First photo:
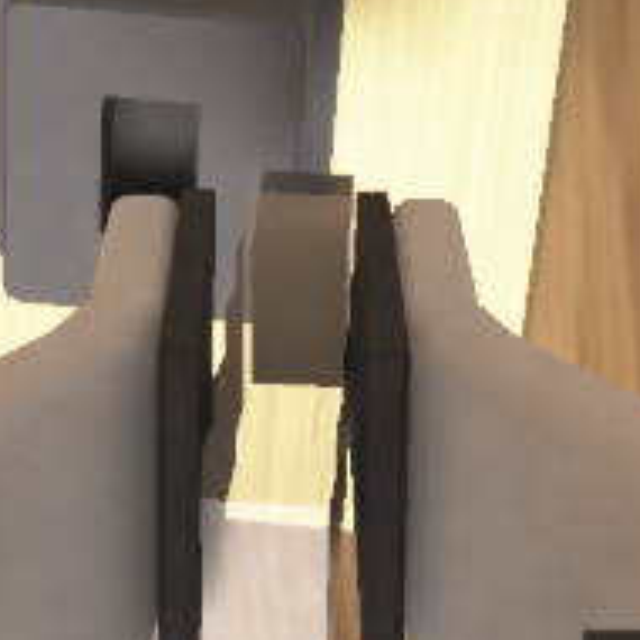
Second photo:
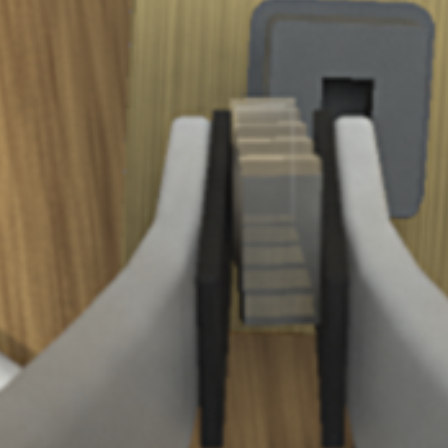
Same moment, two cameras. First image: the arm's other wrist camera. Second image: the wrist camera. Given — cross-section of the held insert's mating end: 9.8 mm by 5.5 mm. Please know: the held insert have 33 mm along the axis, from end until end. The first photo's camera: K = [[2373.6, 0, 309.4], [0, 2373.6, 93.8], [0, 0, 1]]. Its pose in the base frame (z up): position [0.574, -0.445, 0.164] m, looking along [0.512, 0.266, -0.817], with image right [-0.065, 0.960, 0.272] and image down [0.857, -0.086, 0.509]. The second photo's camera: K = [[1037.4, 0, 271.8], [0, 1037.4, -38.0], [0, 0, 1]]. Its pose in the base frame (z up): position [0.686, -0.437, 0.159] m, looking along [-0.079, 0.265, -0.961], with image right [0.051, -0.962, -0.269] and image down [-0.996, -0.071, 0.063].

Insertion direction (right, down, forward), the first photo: [0.07, -0.51, 0.86]
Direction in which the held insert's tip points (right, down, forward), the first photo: [0.07, -0.51, 0.86]
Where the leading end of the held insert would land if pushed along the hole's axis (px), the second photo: (255, 129)
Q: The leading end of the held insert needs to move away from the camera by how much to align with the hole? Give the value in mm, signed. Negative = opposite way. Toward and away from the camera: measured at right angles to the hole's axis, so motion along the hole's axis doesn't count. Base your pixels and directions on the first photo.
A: 2.4
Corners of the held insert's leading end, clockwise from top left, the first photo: (266, 170), (352, 174), (348, 299), (265, 295)
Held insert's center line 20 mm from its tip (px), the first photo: (283, 441)
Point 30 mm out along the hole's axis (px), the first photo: (79, 465)
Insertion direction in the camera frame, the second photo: [-0.07, -0.08, 0.99]
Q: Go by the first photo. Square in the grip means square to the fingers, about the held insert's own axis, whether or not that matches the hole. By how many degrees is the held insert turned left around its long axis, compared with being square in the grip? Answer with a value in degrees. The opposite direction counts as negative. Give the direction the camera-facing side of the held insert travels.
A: 0.0
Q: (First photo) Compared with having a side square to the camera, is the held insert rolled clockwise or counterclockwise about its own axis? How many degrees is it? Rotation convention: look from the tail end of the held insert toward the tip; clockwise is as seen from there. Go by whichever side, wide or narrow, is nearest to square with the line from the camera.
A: 5.0° counterclockwise
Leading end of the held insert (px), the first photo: (308, 236)
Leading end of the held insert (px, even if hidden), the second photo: (259, 146)
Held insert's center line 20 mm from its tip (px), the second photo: (271, 202)
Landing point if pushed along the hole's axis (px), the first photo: (316, 167)
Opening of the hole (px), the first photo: (148, 169)
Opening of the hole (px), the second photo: (346, 121)
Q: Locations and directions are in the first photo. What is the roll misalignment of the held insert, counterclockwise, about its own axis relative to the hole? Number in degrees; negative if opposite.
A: 3.0
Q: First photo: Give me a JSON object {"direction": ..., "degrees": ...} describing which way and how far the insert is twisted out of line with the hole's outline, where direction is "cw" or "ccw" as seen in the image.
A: {"direction": "ccw", "degrees": 3.0}
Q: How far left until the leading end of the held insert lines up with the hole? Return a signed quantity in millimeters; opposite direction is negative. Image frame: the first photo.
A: 10.7
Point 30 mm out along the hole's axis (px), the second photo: (392, 198)
